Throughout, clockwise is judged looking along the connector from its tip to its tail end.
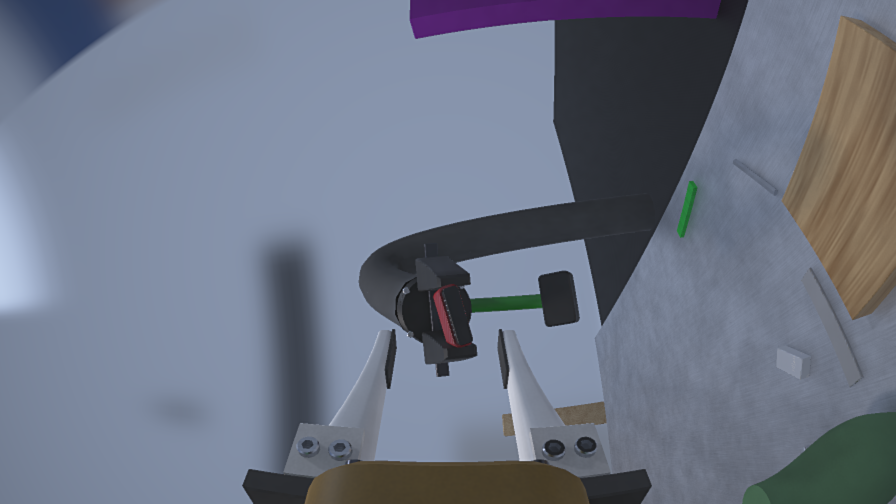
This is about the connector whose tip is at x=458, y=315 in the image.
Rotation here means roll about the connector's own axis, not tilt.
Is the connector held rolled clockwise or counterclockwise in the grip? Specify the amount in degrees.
Counterclockwise, 11 degrees
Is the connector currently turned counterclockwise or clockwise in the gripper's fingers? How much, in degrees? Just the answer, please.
Counterclockwise, 11 degrees
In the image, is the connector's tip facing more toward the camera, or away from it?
Toward
